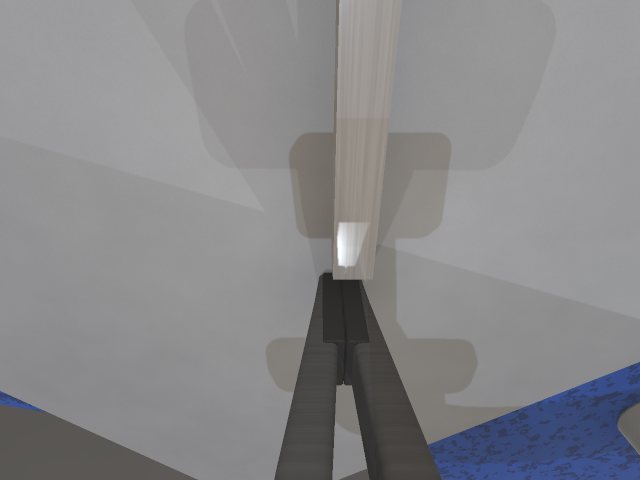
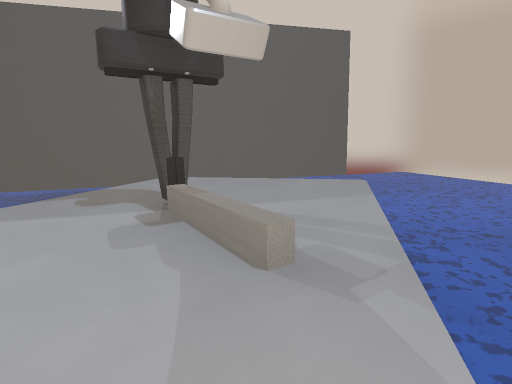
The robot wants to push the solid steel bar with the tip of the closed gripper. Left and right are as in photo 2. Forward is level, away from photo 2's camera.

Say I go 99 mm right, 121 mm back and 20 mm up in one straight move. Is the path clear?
No
